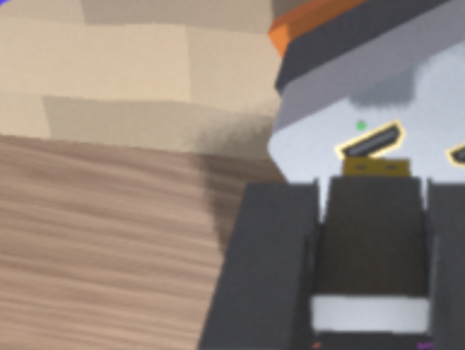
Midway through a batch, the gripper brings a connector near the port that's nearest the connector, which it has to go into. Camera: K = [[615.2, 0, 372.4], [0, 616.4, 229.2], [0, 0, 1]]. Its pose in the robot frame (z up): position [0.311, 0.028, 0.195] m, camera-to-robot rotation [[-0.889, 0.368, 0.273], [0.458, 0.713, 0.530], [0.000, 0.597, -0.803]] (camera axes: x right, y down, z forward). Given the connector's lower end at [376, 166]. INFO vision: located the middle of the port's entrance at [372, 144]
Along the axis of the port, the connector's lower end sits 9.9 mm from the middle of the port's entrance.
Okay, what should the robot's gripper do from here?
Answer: Turn the connector 27° counterclockwise, as seen from its tail end. Shift the connector 1.0 mm left. Then guide it straight in.
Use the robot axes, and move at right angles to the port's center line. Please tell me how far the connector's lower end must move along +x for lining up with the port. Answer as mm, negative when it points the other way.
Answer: 1.1
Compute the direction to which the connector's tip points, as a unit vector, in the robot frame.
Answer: [-0.03, 0.01, -1.00]
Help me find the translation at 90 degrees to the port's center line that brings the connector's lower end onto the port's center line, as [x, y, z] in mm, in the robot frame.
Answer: [1.1, -0.1, 0.0]
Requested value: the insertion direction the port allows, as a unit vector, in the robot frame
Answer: [0.00, 0.00, -1.00]
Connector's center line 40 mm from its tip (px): [370, 298]
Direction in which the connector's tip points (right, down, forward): [0.03, -0.60, 0.80]
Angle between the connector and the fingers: 2°
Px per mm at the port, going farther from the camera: 4.0
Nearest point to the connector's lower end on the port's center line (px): [372, 167]
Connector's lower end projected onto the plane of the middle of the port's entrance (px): [376, 143]
